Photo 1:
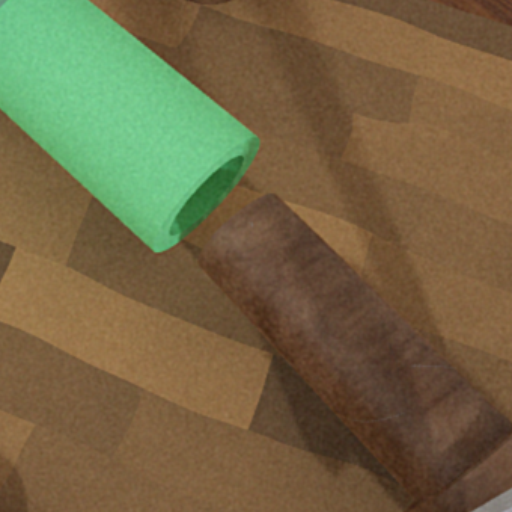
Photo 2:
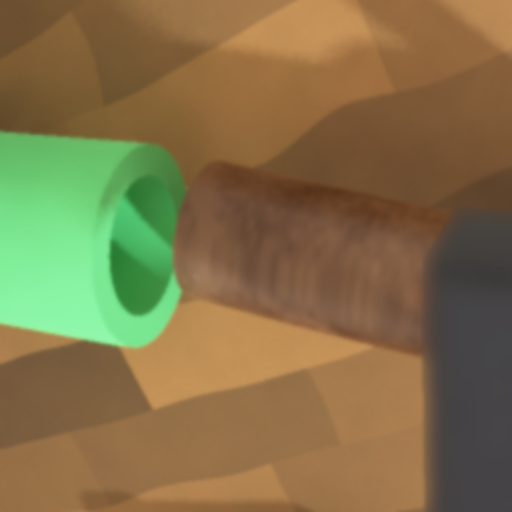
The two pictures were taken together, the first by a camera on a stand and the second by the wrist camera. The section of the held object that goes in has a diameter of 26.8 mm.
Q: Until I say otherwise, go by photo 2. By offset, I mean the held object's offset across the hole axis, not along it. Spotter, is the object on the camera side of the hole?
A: No
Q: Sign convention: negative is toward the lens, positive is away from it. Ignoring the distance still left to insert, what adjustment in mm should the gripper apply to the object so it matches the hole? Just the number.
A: -4.8
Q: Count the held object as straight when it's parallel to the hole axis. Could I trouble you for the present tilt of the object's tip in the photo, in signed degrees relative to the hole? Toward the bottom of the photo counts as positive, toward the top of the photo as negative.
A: -7°
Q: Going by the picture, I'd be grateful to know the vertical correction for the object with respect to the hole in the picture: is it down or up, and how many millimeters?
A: Down, 4.5 mm
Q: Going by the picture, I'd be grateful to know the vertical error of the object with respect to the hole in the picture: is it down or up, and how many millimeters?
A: Up, 4.5 mm
